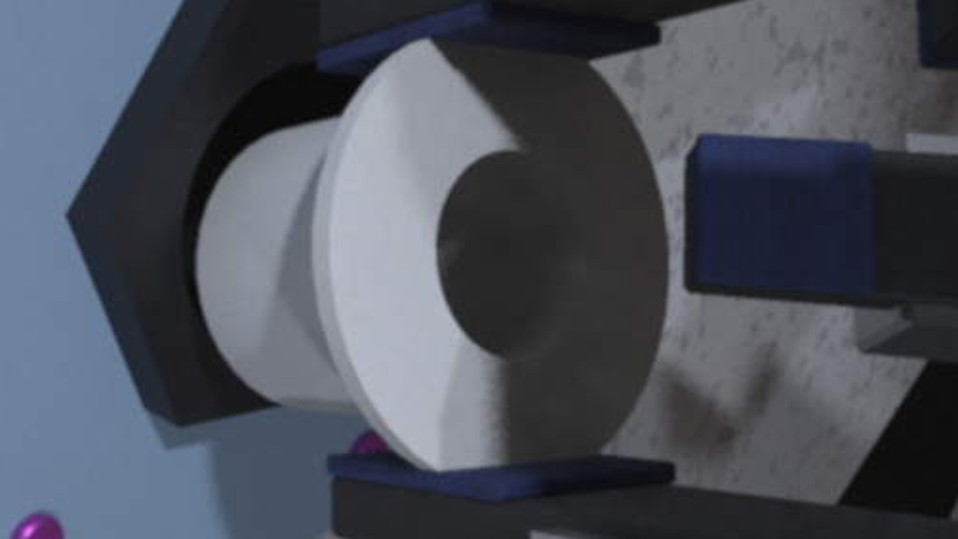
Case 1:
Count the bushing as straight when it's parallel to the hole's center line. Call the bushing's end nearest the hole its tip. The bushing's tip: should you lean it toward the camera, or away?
toward
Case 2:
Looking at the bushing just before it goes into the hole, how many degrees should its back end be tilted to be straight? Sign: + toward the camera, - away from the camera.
-13°
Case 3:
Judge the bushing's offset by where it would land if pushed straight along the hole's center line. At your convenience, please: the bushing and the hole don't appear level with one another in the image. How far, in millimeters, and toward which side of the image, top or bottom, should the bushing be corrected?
Toward the top, 4.7 mm
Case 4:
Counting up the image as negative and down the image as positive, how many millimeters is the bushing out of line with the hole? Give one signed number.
+4.7 mm
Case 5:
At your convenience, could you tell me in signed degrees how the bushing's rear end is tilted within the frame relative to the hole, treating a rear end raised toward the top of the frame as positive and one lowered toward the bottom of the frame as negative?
+15°
